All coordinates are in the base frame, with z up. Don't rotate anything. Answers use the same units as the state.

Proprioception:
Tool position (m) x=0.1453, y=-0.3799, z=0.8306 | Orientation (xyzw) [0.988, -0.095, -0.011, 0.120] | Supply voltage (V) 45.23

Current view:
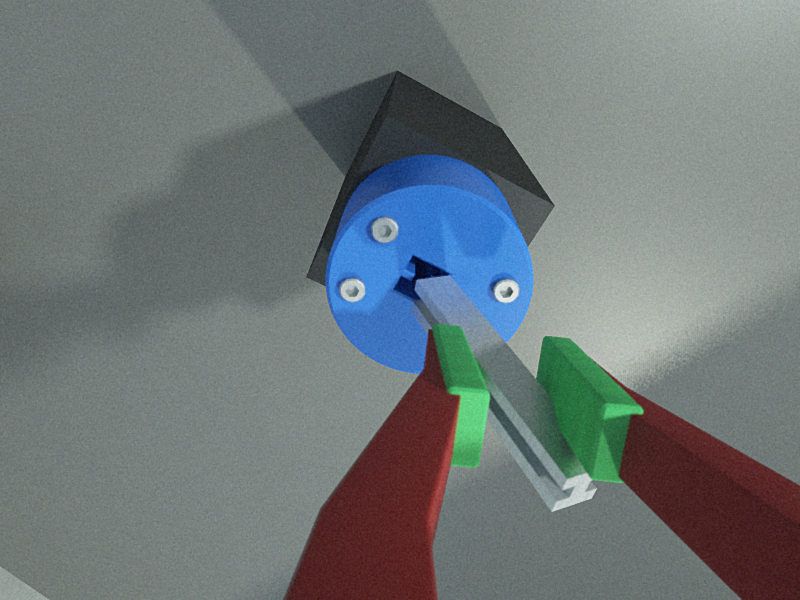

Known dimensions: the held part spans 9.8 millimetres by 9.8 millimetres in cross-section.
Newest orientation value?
[0.988, -0.095, -0.011, 0.120]
